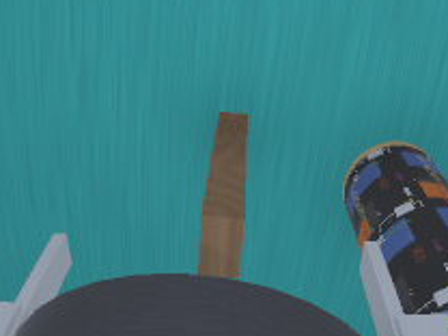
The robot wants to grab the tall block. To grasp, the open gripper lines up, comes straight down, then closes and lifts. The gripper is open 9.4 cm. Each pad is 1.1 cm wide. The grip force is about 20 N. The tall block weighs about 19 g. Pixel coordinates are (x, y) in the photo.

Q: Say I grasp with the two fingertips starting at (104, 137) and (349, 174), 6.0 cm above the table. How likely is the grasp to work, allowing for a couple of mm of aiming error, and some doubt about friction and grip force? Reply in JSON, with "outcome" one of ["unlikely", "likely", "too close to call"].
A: {"outcome": "too close to call"}
